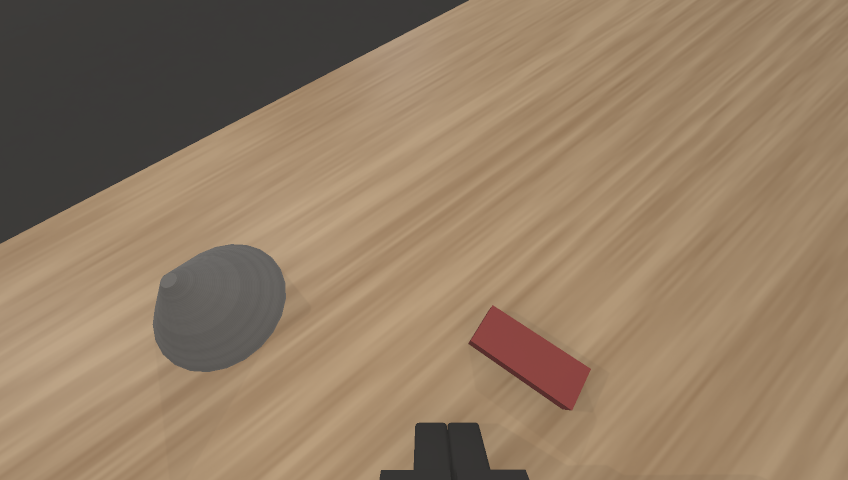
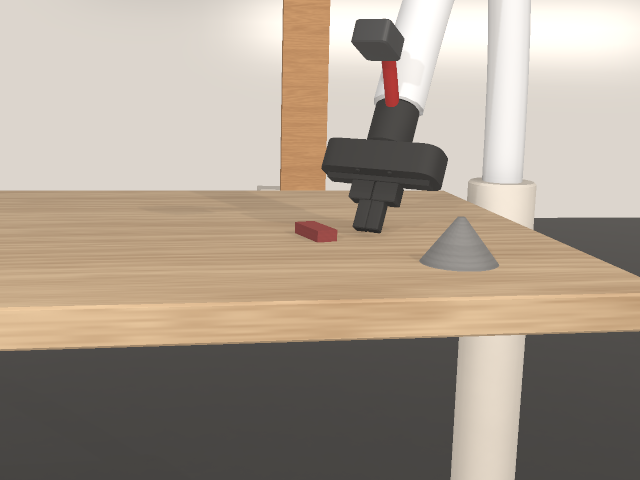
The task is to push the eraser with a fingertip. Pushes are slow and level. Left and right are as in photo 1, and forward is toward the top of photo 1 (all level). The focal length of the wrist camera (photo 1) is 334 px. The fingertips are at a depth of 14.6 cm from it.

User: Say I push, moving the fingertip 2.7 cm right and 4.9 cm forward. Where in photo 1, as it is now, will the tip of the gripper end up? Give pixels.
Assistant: [497, 319]

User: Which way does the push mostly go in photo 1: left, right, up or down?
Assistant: up

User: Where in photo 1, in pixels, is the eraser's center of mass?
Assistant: [526, 355]

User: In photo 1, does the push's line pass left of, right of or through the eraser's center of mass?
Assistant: Left of it

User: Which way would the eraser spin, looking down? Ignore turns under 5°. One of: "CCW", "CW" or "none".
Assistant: CW

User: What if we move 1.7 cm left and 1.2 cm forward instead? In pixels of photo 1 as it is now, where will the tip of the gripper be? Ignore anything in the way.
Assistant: [409, 402]

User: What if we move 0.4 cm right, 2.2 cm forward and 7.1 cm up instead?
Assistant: [475, 371]
